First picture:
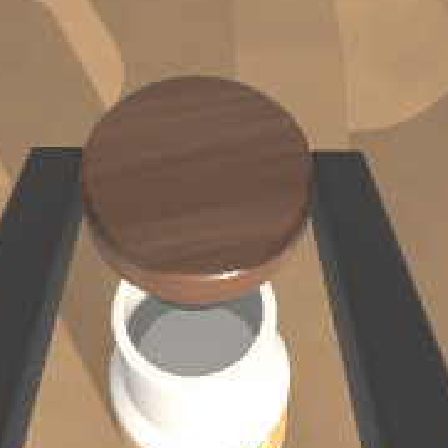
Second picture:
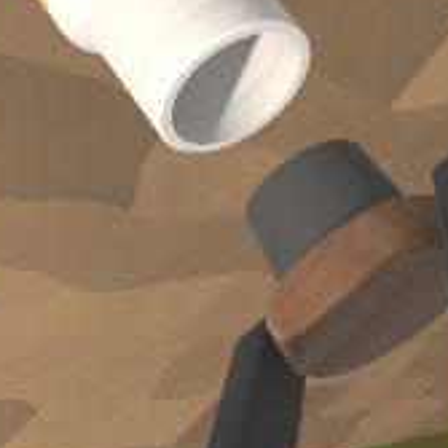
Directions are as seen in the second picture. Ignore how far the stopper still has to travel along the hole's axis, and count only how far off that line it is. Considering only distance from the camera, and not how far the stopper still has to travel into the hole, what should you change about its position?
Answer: Move it closer to the camera
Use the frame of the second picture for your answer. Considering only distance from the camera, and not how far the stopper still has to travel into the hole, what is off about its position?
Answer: It is too far from the camera
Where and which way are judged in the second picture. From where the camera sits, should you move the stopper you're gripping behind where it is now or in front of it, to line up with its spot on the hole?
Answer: In front
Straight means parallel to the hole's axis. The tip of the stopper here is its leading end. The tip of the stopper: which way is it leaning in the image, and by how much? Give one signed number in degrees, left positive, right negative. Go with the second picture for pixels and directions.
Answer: -3°
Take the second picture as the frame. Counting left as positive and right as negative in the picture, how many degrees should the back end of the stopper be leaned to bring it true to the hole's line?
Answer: -3°
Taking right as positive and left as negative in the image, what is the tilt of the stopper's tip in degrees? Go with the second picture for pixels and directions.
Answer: 3°
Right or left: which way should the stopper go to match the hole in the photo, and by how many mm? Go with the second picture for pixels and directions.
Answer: Right, 1 mm
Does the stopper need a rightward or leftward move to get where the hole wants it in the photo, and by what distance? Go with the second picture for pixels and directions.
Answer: Rightward, 1 mm
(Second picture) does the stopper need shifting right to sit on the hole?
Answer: yes
